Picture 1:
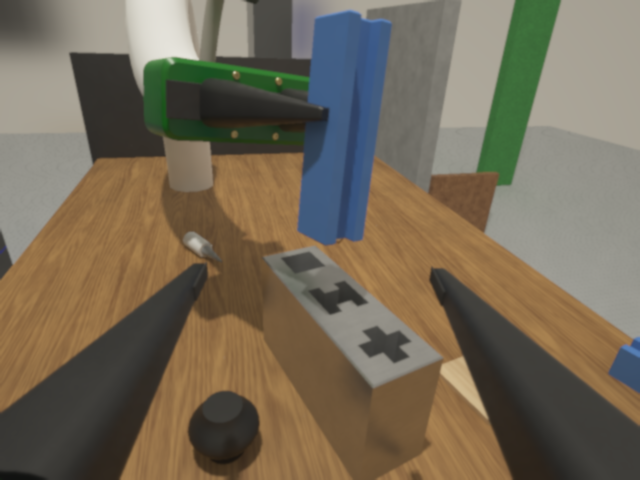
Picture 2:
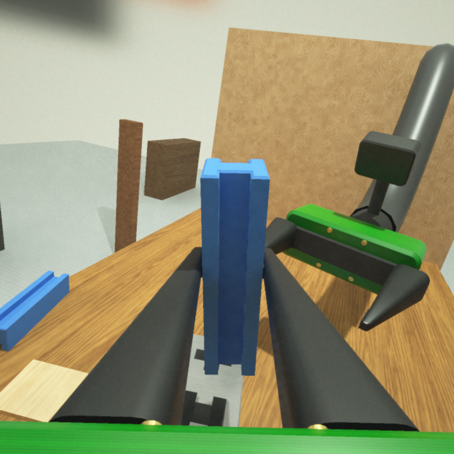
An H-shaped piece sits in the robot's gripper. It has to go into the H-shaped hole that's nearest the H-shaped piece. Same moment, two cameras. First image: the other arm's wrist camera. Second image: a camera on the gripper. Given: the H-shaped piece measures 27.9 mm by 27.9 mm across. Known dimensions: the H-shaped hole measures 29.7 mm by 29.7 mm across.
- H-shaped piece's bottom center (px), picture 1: (329, 236)
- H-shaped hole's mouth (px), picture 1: (337, 296)
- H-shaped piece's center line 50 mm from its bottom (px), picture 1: (338, 151)
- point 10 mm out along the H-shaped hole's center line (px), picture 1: (338, 283)
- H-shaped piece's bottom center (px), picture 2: (229, 356)
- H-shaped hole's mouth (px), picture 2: (201, 413)
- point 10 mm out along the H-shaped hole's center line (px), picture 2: (203, 401)
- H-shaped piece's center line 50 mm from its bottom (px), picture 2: (231, 288)
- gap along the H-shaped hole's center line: 47.5 mm
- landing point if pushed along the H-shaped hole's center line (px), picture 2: (218, 414)
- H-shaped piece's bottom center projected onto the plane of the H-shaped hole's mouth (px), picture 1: (325, 302)

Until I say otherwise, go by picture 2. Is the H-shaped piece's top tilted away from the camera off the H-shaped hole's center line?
no

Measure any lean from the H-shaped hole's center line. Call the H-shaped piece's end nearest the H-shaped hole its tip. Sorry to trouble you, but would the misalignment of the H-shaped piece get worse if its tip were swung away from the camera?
Yes

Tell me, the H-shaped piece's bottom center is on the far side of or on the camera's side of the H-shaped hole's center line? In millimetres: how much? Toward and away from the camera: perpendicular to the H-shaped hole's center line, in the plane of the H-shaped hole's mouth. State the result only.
far side, 2.1 mm

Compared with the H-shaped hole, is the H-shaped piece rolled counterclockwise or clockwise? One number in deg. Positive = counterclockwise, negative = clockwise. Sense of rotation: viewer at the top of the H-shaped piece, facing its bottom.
6.3

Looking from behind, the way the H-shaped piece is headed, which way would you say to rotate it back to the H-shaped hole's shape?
Clockwise.
